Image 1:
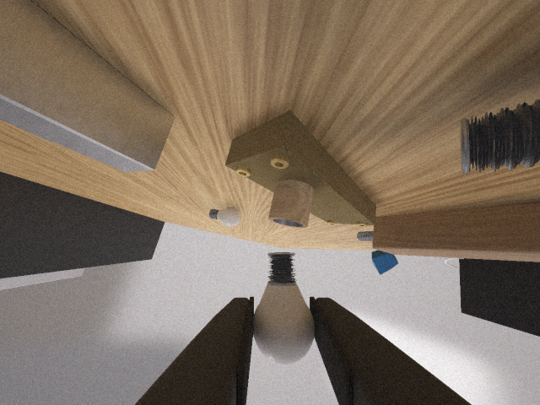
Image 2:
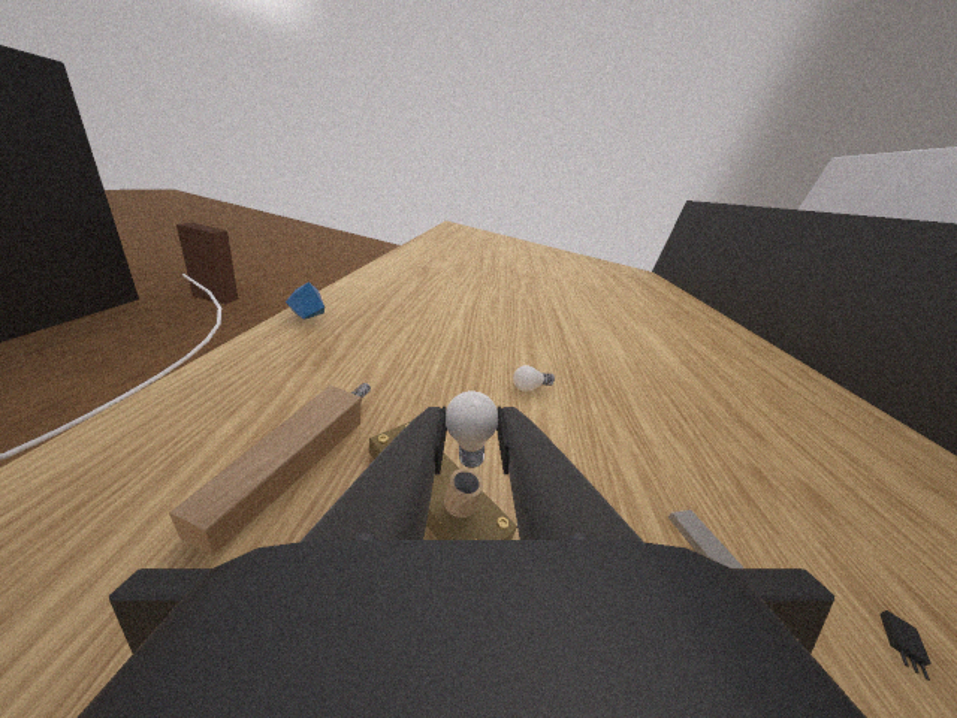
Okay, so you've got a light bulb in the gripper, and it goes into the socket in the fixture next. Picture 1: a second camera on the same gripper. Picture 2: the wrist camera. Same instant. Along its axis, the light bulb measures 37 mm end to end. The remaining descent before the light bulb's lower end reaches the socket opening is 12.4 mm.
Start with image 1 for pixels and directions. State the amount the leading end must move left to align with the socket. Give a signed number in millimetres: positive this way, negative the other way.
0

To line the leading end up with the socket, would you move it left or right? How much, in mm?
0 mm

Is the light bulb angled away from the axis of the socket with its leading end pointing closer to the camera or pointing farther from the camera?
Farther

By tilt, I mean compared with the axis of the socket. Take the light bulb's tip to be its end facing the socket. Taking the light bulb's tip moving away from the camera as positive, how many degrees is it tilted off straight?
3°

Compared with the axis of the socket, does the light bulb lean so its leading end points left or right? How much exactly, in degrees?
12 degrees left

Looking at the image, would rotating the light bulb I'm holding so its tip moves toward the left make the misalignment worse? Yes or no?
Yes

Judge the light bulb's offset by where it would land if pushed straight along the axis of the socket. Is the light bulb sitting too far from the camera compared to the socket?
Yes

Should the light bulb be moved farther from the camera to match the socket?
No
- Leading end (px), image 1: [281, 253]
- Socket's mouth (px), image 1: [287, 223]
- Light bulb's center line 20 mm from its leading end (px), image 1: [282, 306]
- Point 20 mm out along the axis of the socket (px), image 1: [278, 272]
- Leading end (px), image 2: [471, 458]
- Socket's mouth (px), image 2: [466, 482]
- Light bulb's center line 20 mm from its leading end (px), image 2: [471, 428]
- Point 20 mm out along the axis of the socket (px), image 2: [475, 453]
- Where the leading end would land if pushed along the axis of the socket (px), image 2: [466, 476]
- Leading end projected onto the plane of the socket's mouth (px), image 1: [286, 224]

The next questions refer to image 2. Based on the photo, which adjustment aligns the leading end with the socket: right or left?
Right

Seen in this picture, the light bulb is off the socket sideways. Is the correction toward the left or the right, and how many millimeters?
Toward the right, 1 mm

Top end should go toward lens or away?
away

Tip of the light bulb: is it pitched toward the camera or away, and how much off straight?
Away, 6°
